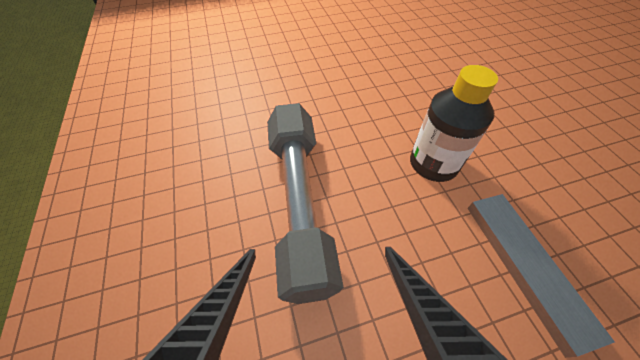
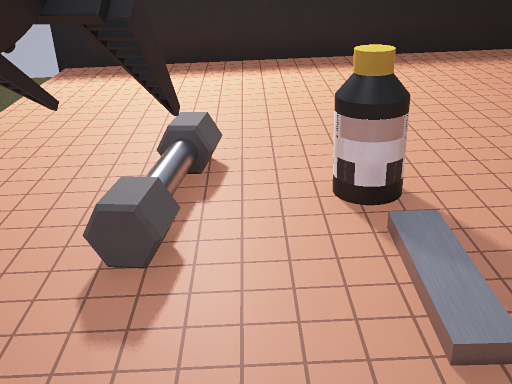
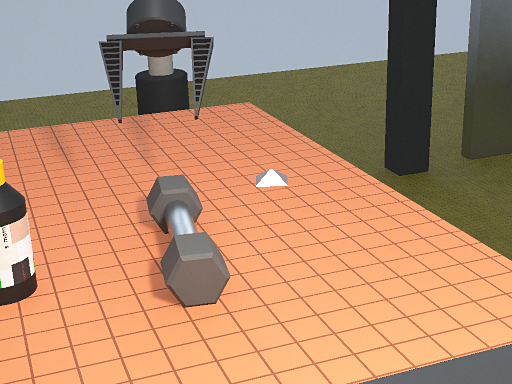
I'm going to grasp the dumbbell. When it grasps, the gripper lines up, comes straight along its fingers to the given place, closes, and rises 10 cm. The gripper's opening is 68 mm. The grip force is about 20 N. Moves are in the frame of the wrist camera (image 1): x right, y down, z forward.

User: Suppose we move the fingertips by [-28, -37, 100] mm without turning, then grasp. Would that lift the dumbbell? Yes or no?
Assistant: No

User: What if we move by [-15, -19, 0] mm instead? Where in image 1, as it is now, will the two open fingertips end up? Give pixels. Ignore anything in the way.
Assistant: [226, 216] and [355, 214]

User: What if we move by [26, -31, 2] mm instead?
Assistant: [304, 193] and [432, 191]
